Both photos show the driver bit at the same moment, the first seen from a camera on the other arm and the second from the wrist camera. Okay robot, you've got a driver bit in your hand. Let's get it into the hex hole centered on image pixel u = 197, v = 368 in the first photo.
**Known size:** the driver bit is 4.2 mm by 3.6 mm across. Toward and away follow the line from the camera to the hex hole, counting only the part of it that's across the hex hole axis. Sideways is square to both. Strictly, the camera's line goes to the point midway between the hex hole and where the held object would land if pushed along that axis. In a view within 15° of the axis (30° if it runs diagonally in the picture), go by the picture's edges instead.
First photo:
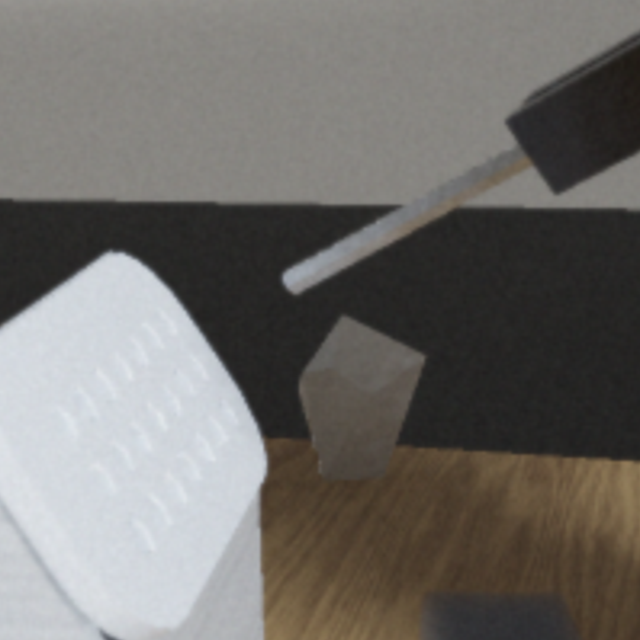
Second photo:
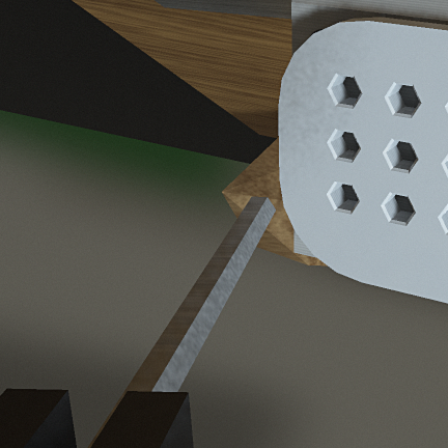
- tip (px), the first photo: (290,282)
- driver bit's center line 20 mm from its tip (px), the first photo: (385,230)
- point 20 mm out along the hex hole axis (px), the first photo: (299,302)
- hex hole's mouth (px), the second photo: (343,145)
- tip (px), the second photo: (260,208)
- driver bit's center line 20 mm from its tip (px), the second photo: (220,277)
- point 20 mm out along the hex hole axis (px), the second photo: (273,188)
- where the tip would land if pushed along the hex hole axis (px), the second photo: (332,162)
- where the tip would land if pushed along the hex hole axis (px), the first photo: (189,349)

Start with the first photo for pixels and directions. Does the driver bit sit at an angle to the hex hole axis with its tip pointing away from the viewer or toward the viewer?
away

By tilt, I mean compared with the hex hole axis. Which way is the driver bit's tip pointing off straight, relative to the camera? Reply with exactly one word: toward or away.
away

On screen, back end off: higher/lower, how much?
Lower, 3.8°

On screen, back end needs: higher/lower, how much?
Higher, 3.8°

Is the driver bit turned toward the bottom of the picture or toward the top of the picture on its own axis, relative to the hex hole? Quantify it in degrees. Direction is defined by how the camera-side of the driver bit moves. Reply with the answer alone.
2.2 deg down

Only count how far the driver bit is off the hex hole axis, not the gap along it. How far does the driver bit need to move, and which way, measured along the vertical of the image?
3 mm toward the bottom

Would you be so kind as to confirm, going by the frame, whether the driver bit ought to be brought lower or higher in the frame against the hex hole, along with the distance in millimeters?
Lower, 3 mm

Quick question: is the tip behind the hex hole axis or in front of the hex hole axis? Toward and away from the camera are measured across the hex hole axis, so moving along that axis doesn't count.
behind

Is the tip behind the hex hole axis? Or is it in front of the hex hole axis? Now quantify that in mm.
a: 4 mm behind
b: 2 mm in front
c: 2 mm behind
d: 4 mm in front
c

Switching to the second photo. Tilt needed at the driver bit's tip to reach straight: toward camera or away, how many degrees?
Toward, 17.7°

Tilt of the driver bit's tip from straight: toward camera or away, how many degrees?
Away, 17.7°
